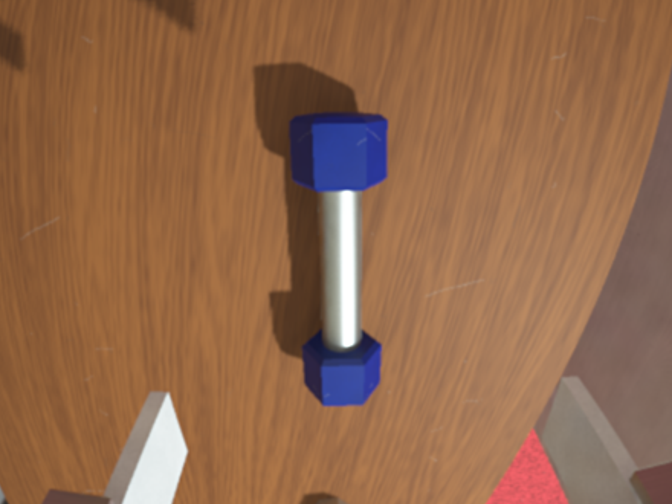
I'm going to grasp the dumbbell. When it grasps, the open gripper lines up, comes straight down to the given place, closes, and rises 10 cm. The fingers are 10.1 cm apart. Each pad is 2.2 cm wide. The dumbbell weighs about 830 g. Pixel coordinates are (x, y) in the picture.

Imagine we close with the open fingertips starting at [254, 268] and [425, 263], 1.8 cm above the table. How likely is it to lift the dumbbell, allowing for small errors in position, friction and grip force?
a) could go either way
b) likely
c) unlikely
b
